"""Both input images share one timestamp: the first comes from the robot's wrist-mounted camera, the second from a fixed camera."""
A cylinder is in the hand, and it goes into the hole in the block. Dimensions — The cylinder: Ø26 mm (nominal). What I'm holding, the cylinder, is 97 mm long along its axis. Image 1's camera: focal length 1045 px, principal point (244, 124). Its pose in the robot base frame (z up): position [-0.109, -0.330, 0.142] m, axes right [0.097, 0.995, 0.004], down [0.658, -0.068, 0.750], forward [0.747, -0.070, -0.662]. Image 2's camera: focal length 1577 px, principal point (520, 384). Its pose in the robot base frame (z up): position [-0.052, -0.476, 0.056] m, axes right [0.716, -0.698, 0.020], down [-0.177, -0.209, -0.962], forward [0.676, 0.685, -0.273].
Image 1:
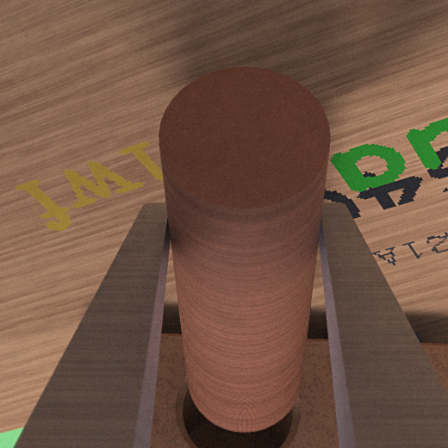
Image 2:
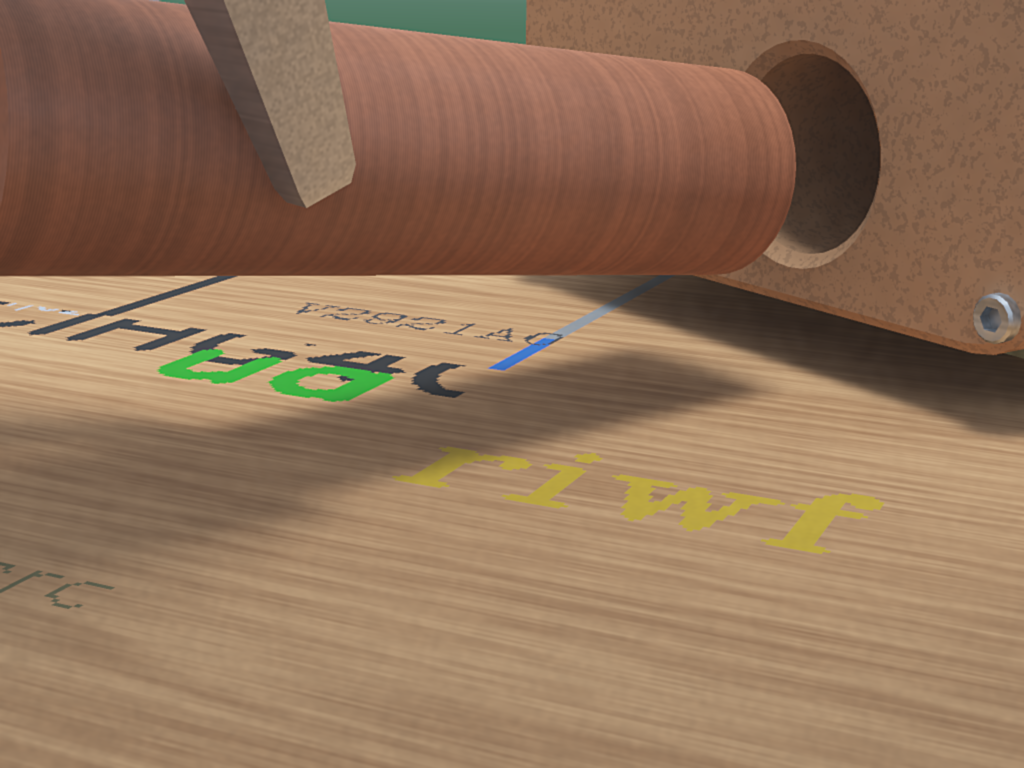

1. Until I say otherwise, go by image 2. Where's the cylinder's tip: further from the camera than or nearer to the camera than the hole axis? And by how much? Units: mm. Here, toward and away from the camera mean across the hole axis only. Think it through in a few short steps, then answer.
Image 2: tip at (717, 172), hole at (796, 155)
Image 1: tip at (244, 375), hole at (238, 408)
Let g be the gap along the axis, d the offset away from image 2's camera, and s the offset downward in image 2
s ≈ 1.3 mm
In image 2 it looks 10.0 mm out along the axis: 0.72 g + 0.69 d = 10.0
In image 1 it looks 0.3 mm across the axis (right is positive): 0.95 d - 0.32 s = 0.3
Solving: g = 13.2 mm, d = 0.8 mm
Answer: further, 0.8 mm
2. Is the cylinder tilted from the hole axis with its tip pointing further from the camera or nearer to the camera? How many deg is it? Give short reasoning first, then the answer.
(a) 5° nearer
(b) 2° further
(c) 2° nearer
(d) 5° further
If it were straight, the cylinder would be seen about 49° from end-on
It's seen about 44° from end-on
Its back end leans 49 - 44 = 5° nearer to the camera, so its tip points further from the camera
Answer: d
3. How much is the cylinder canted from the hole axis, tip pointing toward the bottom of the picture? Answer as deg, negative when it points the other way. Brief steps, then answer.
Tip at (717, 172)
50 mm back along its center line: (393, 154)
If it were straight, that would be at (372, 201)
The difference has a component of 45.3 px toward the top of the picture
At about 9.31 px/mm, that's 45.3 / 9.31 = 4.9 mm
Its back end leans asin(4.9 / 50) = 6° that way, so its tip points toward the bottom of the picture
Answer: +6
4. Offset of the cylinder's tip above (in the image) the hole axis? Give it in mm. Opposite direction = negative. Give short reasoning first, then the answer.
Tip at (717, 172), hole at (796, 155)
Gap along the axis ≈ 13.2 mm
Pushed straight in, it lands at (793, 166)
Its miss has a component of 10.0 px toward the bottom of the picture
Scale that way ≈ 7.67 px/mm
Offset = 10.0 / 7.67 = 1.3 mm
Answer: -1.3
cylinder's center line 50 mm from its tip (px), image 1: (244, 276)
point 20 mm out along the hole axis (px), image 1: (244, 366)
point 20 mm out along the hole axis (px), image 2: (679, 165)
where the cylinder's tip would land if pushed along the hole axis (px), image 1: (240, 402)
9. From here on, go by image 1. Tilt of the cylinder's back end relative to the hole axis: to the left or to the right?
left
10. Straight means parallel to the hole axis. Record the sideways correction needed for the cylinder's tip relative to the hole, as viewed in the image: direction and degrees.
Left, 3°
